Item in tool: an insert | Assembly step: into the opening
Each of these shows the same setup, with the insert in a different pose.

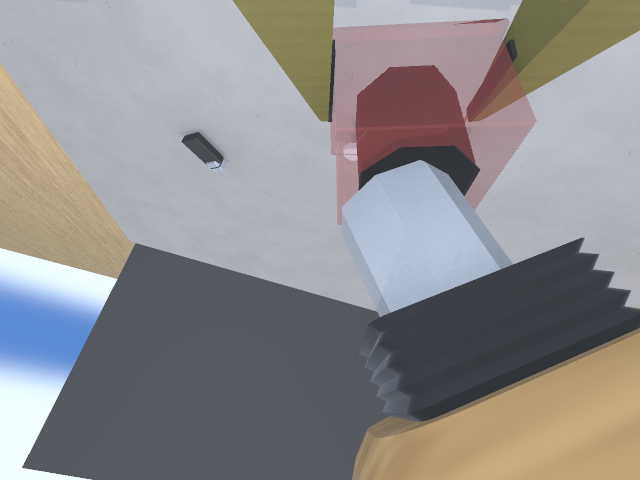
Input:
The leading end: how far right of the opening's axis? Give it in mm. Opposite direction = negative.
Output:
-5.5
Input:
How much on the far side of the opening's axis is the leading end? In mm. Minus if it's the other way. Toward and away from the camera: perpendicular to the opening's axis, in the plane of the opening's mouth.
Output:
-3.5
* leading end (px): (390, 201)
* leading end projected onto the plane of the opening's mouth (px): (387, 181)
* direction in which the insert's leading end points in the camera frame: [-0.35, -0.82, 0.46]
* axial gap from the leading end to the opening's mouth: 5.4 mm

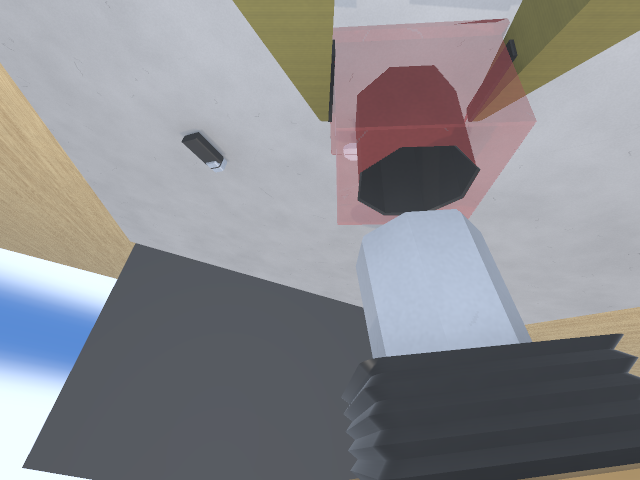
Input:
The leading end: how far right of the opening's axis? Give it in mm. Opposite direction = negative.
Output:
-1.9
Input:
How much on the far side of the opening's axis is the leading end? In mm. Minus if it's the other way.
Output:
-1.3
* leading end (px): (413, 245)
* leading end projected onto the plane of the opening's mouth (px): (405, 184)
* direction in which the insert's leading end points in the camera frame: [-0.10, -0.83, 0.56]
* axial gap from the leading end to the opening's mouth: 15.1 mm
